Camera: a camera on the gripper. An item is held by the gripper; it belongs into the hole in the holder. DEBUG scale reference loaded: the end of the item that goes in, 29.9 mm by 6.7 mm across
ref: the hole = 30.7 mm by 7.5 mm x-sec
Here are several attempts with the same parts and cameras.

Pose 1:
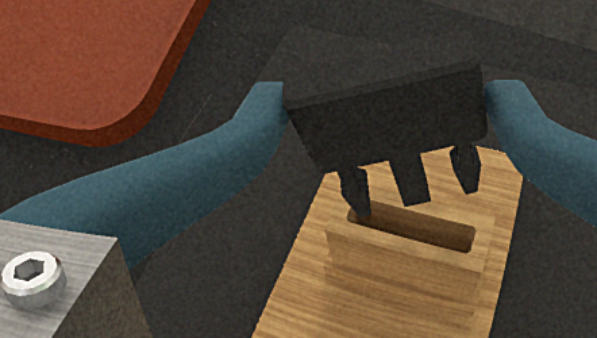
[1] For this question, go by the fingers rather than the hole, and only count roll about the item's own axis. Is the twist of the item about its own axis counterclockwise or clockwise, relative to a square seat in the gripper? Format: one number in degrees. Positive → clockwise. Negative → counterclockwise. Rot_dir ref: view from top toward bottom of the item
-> -7
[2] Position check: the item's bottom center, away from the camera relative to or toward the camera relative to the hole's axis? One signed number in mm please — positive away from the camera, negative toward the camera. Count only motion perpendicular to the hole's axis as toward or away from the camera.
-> 2.4
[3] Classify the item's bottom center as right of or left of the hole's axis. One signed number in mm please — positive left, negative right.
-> -0.6
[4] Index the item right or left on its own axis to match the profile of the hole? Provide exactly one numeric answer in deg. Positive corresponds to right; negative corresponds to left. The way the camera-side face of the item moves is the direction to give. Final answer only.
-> -25
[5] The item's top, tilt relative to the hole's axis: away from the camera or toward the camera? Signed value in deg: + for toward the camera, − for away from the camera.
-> -2
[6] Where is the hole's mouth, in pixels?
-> (410,224)
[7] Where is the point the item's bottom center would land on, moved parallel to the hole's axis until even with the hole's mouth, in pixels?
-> (414,216)

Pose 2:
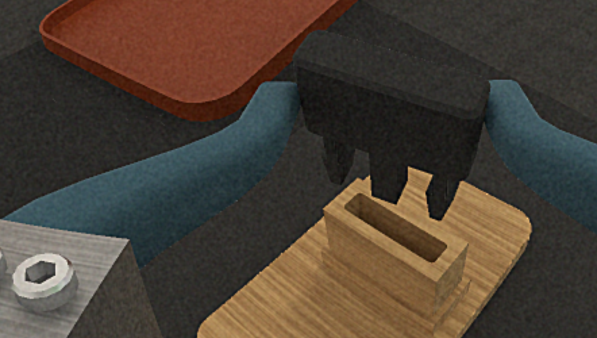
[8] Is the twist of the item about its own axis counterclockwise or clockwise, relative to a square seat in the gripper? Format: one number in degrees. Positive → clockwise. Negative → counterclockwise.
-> 23
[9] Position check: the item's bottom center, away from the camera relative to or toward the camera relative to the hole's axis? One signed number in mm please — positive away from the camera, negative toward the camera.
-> -7.8
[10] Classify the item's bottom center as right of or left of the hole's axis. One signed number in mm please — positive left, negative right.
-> 1.0
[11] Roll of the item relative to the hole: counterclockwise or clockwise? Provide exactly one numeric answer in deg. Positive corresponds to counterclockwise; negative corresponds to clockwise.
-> 15
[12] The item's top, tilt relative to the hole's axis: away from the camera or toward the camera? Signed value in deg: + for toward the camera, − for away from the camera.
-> 10
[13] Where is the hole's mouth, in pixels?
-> (394,226)
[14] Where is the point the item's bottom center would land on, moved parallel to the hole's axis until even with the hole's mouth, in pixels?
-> (390,250)

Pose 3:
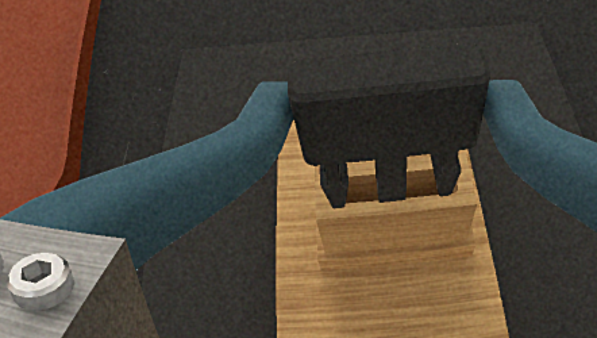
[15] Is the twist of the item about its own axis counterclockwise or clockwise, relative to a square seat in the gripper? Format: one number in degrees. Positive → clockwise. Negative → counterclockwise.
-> -7
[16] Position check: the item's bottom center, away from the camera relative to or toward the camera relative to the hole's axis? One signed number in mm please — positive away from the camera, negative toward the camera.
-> -5.3
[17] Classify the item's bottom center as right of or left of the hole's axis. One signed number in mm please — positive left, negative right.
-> 0.8
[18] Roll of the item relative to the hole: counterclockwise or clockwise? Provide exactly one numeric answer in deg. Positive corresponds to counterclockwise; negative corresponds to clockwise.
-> 1
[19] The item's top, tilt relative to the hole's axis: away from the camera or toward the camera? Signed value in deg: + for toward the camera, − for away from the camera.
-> 0
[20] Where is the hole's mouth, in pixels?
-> (393,185)
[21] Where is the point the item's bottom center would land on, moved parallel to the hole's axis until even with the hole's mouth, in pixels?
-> (390,204)

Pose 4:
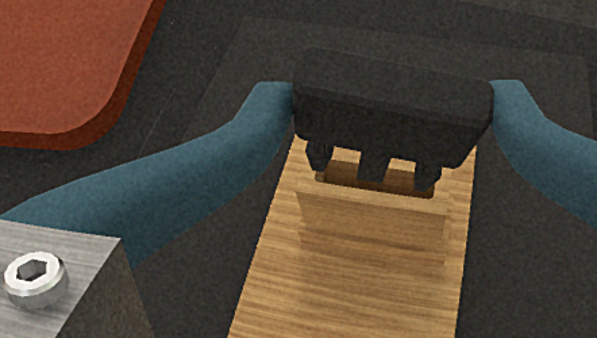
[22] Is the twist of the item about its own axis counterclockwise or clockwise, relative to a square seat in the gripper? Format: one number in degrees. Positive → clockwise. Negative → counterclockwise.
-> 9
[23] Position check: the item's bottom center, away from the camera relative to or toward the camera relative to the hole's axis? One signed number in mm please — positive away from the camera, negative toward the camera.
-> -4.4
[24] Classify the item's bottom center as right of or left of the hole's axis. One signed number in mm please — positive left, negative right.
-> 0.8
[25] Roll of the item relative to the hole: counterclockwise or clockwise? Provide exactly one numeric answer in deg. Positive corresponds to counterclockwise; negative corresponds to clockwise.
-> 2
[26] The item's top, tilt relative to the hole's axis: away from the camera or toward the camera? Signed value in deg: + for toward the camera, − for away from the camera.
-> 12
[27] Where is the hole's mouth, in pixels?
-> (374,178)
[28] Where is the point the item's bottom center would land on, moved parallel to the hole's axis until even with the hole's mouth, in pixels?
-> (372,193)

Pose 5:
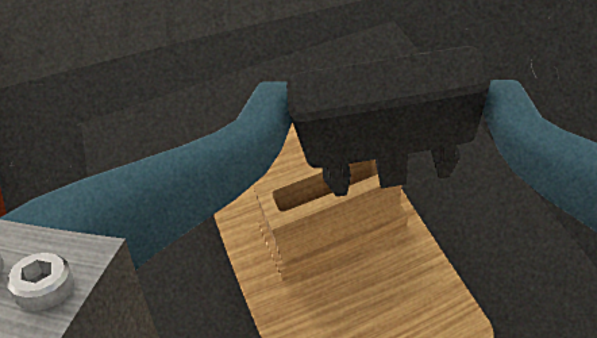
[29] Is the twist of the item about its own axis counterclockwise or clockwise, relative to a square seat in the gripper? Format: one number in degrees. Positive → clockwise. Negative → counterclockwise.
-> -10
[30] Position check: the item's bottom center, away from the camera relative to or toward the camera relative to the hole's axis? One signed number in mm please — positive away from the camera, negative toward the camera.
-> -11.6
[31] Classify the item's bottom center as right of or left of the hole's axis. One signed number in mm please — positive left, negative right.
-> -15.9
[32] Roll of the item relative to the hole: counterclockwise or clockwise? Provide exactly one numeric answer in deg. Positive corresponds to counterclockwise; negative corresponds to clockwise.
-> -17
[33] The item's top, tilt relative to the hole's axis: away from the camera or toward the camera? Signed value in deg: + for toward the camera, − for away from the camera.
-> 11
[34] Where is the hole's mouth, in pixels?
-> (327,182)
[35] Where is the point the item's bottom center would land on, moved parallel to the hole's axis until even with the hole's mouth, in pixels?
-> (388,216)

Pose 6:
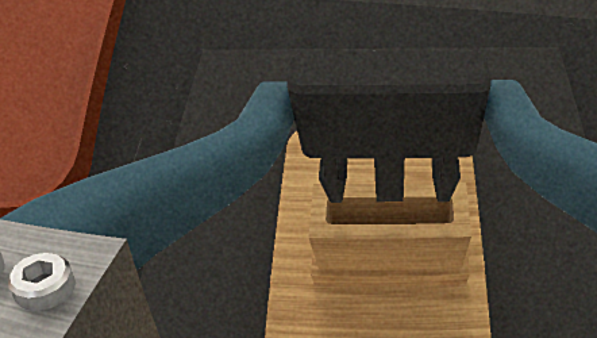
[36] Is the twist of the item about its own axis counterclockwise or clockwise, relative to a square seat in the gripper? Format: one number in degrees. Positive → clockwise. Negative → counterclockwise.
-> 0
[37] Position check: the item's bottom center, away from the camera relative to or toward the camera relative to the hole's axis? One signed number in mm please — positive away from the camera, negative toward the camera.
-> 0.0
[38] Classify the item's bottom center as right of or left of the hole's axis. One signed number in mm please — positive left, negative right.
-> 0.0
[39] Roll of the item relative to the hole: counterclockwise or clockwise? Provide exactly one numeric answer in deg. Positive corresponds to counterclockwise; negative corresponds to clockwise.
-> 0
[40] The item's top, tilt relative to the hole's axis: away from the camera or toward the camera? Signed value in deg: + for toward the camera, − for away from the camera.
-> 0
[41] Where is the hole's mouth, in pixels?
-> (389,210)
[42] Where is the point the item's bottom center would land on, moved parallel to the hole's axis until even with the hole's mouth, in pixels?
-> (389,210)

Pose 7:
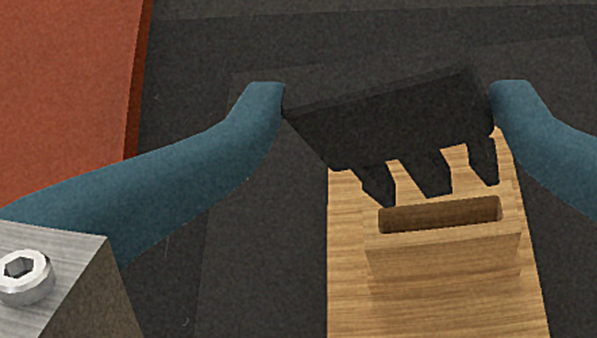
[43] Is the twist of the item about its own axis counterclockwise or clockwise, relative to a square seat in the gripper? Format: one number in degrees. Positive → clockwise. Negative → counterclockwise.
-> 0
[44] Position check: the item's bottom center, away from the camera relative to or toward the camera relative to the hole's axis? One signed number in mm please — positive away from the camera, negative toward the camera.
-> 0.0
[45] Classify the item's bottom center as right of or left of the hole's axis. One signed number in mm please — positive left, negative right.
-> -0.1
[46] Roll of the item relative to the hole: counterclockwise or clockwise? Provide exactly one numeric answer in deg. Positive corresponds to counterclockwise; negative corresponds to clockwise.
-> -3
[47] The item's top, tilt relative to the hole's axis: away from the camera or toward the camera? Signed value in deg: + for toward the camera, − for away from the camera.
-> 0
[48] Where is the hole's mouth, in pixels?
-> (440,214)
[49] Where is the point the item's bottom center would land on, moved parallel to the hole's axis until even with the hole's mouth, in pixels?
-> (440,214)
